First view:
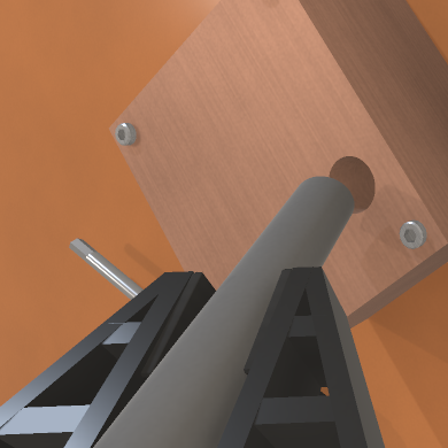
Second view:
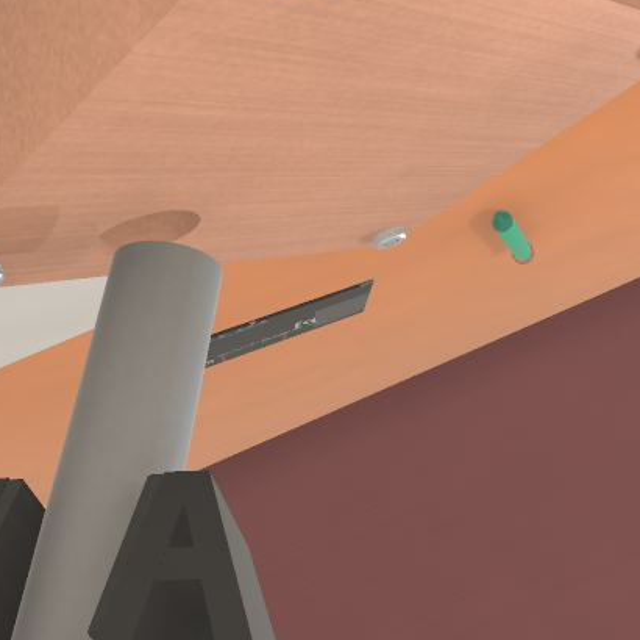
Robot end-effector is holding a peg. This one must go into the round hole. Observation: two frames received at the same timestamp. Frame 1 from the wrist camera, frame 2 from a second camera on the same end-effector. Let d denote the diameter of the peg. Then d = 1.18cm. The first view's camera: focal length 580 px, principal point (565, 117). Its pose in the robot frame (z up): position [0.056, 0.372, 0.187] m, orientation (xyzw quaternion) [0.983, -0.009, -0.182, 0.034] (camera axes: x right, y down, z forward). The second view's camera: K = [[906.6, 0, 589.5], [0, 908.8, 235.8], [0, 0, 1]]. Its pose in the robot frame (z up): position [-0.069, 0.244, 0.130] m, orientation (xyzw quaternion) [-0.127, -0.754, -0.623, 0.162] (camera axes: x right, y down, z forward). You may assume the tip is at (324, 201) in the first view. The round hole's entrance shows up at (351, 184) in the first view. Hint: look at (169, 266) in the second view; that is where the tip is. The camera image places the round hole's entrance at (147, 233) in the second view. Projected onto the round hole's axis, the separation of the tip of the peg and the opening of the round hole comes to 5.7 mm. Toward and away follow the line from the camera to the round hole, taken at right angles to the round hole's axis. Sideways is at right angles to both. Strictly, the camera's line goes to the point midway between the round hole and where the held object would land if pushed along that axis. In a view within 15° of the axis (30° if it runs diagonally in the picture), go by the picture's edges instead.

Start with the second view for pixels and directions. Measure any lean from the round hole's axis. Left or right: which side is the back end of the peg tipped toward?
Left
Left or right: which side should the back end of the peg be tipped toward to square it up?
Right
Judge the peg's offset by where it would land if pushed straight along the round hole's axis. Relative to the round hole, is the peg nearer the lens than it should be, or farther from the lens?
Nearer
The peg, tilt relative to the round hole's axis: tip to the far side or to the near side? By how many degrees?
Far side, 13°
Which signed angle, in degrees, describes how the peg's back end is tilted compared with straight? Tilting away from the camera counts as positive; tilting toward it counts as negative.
-13°
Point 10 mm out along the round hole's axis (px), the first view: (315, 194)
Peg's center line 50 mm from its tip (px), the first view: (181, 415)
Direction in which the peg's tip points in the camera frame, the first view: [-0.02, -0.40, 0.92]
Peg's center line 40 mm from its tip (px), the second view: (83, 639)
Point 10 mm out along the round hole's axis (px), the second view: (174, 309)
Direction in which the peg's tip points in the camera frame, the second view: [-0.04, -0.86, 0.51]
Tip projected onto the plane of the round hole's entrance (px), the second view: (153, 222)
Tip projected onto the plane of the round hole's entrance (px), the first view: (344, 196)
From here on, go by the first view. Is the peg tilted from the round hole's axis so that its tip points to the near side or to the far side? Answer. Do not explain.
Far side
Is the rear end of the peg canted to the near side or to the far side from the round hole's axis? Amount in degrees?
Near side, 16°
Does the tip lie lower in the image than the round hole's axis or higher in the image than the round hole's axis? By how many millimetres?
Lower, 2 mm
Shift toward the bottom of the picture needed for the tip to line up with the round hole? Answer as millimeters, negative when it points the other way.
-2
